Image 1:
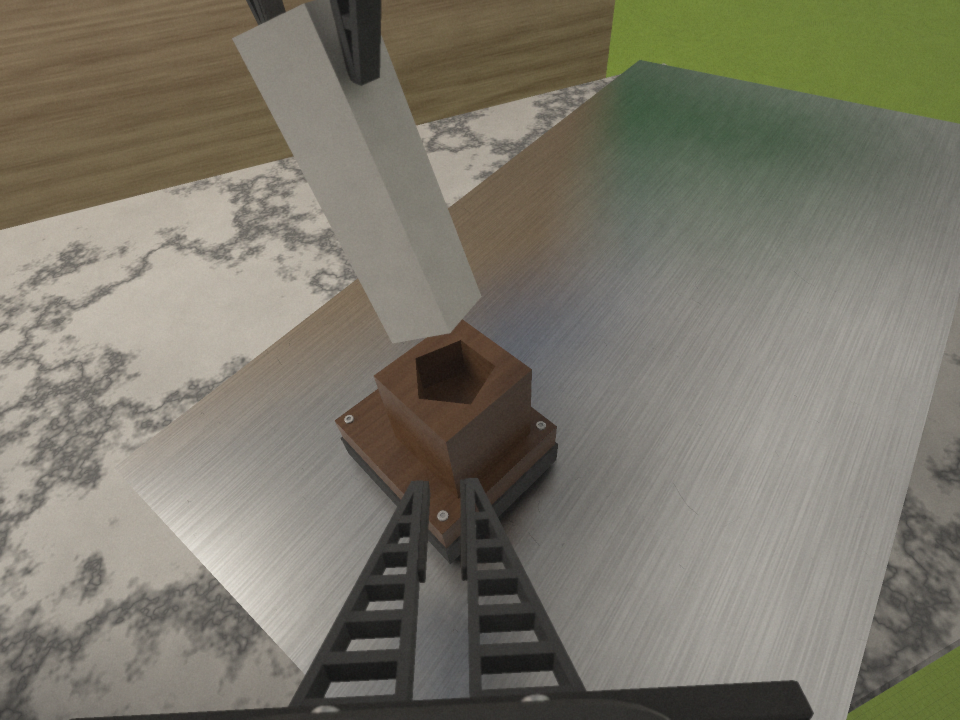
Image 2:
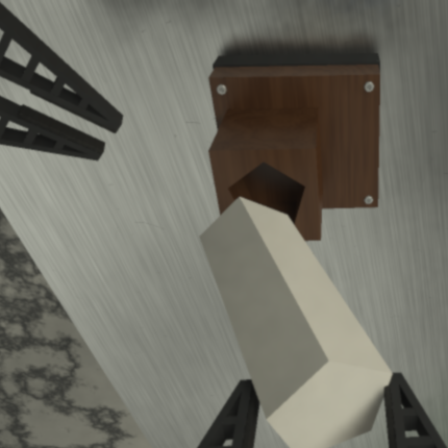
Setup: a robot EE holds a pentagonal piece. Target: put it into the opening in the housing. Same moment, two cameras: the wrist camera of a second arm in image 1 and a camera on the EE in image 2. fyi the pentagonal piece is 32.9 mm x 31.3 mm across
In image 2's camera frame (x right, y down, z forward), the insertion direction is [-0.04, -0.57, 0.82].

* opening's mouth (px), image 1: [452, 372]
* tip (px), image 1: [432, 314]
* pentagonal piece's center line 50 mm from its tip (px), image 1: [365, 166]
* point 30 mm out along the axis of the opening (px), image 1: [443, 320]
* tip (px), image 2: [246, 237]
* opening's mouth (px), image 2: [267, 198]
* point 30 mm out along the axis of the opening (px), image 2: [260, 236]
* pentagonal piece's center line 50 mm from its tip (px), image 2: [287, 319]
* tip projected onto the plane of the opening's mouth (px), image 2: [259, 186]
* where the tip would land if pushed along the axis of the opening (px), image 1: [446, 385]
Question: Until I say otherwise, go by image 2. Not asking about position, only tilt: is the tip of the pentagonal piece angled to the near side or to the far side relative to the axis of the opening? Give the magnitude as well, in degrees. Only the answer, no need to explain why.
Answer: far side, 8°
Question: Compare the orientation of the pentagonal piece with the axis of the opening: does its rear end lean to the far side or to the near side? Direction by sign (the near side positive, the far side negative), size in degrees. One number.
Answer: 8
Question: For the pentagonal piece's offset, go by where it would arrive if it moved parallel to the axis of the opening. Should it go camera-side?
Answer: No.
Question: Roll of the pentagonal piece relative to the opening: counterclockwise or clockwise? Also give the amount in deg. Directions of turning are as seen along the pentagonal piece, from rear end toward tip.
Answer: counterclockwise, 1°
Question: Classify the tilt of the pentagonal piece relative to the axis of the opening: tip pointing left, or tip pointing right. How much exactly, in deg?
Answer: left, 21°
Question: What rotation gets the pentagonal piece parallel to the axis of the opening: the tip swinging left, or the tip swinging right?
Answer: right
